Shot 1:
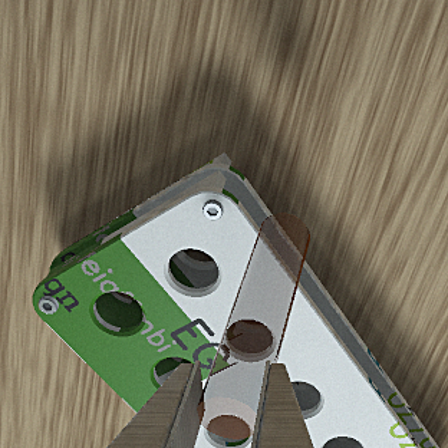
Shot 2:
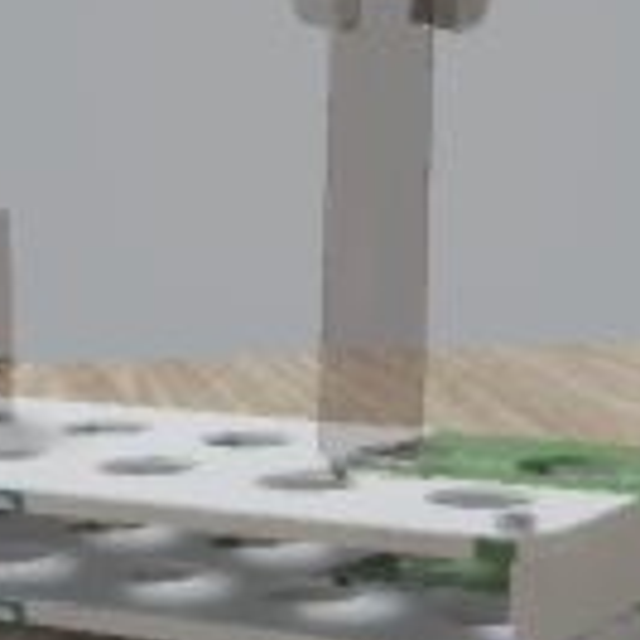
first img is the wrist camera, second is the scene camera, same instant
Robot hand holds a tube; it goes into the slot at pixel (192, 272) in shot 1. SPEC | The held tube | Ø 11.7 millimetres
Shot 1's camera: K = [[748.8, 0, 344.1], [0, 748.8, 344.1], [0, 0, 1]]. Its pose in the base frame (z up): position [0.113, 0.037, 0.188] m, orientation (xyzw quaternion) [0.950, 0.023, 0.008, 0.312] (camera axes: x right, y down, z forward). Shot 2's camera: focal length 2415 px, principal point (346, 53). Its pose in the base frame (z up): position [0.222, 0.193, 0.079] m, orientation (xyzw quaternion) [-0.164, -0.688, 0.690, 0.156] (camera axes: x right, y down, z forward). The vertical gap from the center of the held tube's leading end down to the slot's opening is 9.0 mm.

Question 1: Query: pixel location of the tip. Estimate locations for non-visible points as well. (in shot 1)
(285, 232)
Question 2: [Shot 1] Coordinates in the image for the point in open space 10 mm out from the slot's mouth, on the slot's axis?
(186, 294)
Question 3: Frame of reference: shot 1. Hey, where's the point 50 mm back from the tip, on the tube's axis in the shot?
(235, 395)
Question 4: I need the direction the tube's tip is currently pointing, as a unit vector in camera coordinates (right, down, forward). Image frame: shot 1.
[0.13, -0.70, 0.70]
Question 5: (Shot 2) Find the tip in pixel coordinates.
(370, 460)
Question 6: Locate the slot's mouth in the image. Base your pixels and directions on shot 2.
(483, 497)
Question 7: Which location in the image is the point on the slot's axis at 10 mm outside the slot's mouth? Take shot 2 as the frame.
(482, 414)
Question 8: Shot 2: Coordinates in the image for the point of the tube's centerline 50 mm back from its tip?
(382, 13)
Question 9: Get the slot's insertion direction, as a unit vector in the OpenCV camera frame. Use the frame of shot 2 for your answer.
[0.01, 1.00, 0.00]
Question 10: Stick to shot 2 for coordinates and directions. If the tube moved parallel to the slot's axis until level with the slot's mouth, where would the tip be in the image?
(371, 542)
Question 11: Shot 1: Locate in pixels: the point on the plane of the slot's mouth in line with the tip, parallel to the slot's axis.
(288, 214)
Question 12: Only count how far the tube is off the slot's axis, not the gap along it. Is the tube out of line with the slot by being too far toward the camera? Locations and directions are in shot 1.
Yes
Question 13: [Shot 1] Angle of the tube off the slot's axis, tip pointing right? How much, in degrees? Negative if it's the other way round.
4.7
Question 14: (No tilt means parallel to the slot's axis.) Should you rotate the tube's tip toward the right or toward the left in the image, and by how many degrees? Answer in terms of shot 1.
Toward the left, 4.7°
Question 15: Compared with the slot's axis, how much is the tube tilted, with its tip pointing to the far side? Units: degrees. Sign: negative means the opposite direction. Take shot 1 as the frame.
-10.6
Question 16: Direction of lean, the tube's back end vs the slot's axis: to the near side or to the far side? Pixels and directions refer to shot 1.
far side
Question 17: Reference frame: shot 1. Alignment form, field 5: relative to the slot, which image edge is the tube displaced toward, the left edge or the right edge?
Right edge
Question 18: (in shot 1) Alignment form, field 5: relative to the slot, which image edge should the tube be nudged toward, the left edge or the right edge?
Left edge
